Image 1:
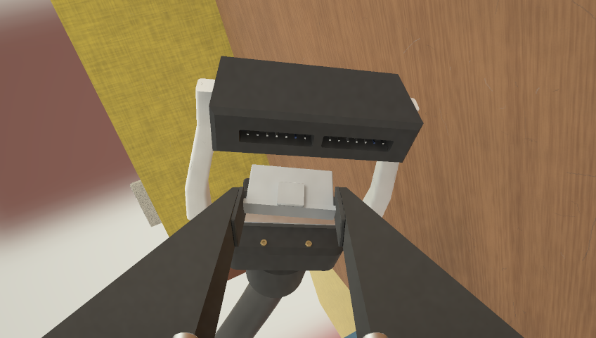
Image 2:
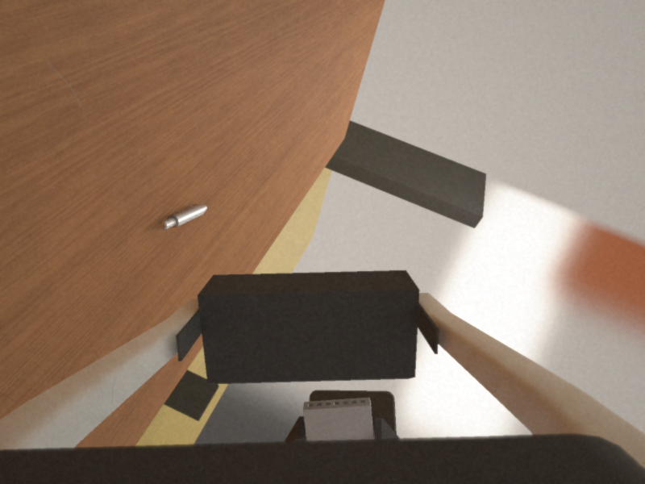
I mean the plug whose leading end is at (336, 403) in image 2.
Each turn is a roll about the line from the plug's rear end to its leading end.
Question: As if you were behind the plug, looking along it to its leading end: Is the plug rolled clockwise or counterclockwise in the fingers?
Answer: Clockwise
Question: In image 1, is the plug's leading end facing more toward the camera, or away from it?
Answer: Away
